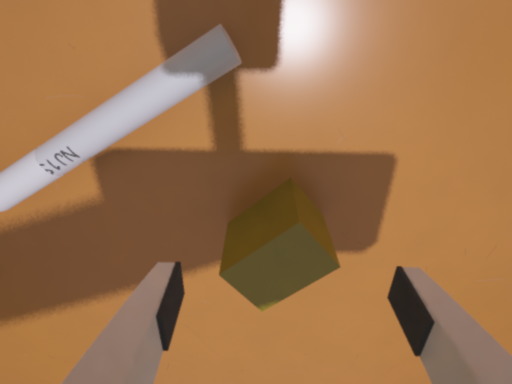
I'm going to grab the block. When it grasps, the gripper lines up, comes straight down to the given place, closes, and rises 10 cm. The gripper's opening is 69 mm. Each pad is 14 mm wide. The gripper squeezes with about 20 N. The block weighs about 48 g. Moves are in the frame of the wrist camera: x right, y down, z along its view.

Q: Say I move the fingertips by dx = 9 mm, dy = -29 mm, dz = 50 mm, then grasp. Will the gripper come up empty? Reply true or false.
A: true
